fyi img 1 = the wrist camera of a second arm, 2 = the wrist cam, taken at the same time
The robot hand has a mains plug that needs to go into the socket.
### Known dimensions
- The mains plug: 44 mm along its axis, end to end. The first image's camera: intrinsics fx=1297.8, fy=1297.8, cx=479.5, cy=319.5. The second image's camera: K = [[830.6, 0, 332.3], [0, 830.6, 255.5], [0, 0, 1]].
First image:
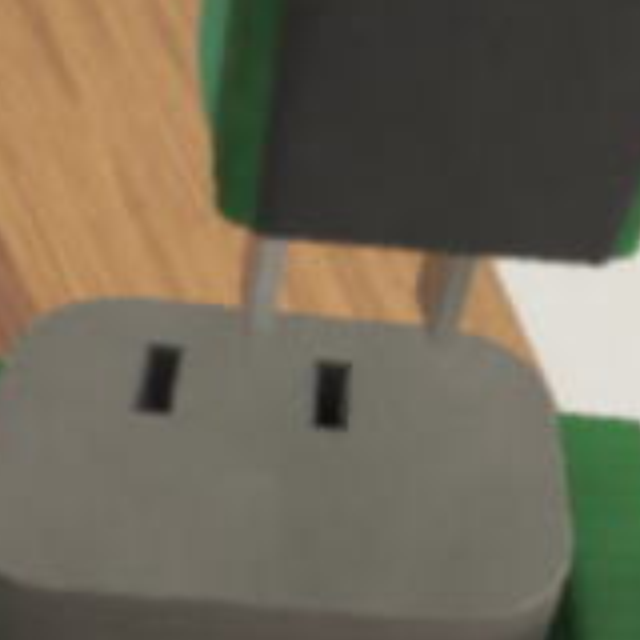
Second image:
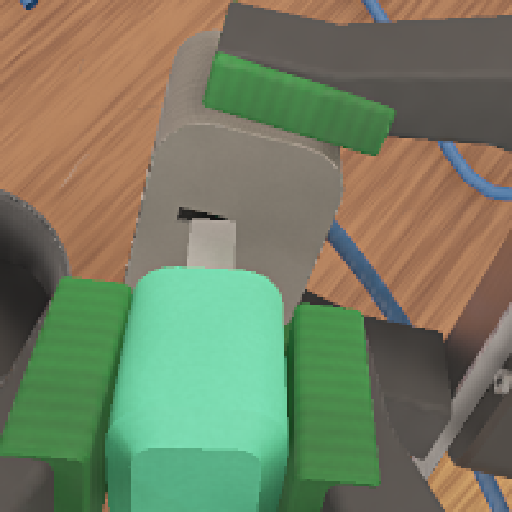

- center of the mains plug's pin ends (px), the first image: x=344, y=321
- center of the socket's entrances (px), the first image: x=245, y=386
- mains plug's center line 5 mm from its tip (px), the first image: x=356, y=265
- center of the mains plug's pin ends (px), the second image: x=211, y=257
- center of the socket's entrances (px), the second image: x=193, y=249
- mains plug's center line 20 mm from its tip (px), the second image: x=205, y=348
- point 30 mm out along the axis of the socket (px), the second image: x=175, y=390
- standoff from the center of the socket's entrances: 8.8 mm
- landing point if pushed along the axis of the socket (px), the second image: x=215, y=221
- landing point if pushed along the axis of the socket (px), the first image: x=331, y=413
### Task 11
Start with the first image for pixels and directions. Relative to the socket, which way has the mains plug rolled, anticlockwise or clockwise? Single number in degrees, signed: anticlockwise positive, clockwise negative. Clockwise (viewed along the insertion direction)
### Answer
+11
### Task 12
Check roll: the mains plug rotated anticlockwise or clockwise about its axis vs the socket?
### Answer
anticlockwise
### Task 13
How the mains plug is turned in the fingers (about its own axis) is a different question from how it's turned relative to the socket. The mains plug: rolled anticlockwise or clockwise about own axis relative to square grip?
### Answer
anticlockwise
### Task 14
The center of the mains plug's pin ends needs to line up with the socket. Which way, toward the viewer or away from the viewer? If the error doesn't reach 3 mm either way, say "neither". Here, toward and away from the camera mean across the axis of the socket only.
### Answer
neither
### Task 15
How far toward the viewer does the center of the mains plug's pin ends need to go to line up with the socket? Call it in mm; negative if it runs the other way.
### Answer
-2.1
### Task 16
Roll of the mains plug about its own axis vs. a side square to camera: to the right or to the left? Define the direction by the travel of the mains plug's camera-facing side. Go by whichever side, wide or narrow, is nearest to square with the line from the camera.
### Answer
right
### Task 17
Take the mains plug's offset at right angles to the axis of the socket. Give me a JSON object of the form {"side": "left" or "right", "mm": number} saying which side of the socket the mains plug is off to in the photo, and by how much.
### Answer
{"side": "right", "mm": 6.5}
